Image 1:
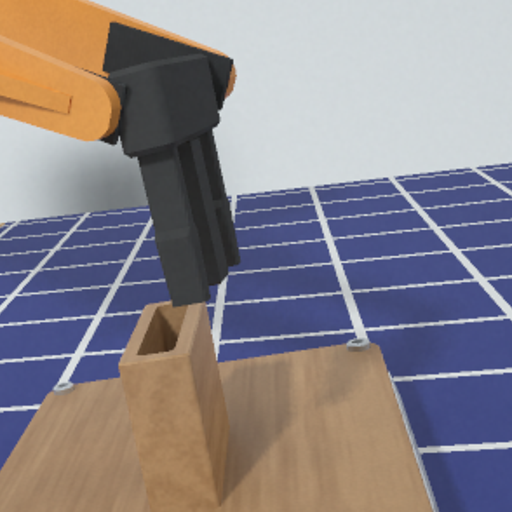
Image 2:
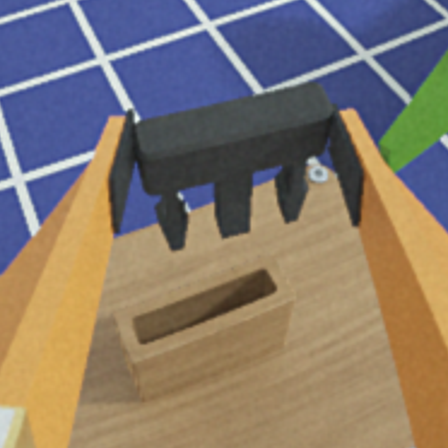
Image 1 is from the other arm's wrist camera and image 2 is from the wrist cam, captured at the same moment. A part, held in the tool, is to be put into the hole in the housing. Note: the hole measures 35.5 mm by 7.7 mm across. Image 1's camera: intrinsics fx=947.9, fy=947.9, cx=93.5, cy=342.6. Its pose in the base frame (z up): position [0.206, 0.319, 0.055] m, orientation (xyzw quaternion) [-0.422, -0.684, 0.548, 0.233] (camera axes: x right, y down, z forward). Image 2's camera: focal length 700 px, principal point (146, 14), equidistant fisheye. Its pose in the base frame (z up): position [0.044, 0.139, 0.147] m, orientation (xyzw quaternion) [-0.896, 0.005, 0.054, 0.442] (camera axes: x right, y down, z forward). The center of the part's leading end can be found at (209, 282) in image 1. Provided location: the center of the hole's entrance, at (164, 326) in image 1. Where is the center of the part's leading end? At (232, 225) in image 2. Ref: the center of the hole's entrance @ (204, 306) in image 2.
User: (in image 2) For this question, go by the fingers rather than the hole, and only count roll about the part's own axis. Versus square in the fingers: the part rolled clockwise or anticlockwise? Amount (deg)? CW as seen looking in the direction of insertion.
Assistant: anticlockwise, 14°
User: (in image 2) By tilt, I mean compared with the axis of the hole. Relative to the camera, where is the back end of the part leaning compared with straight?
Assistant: Toward the camera
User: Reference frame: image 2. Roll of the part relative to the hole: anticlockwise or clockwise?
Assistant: clockwise
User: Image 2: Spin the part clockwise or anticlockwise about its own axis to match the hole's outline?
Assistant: anticlockwise
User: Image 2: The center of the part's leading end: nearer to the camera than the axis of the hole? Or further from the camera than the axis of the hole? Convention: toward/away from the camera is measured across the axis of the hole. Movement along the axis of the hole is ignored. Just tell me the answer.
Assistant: further
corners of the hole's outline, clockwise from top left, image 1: (156, 306), (189, 300), (174, 350), (135, 356)
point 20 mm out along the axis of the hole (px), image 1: (145, 235)
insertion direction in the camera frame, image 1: [0.22, 0.94, 0.27]
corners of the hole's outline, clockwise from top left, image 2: (128, 318), (265, 266), (279, 291), (139, 346)
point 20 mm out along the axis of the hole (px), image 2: (204, 267)
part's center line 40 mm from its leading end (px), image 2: (233, 124)
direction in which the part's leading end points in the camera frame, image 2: [0.09, 0.72, 0.69]
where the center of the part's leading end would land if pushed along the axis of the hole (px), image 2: (231, 247)
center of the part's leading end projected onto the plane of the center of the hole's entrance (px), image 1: (219, 335)
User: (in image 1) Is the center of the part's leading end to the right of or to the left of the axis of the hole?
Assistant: right
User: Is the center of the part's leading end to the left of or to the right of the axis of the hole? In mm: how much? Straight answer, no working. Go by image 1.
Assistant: right, 10.5 mm
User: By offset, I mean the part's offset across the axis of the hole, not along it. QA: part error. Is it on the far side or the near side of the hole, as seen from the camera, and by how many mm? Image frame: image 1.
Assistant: Near side, 14.0 mm
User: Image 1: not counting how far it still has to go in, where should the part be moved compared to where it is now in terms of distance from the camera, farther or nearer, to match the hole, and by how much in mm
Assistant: farther, 14.0 mm
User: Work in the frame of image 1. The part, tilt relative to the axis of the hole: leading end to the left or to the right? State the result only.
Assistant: right
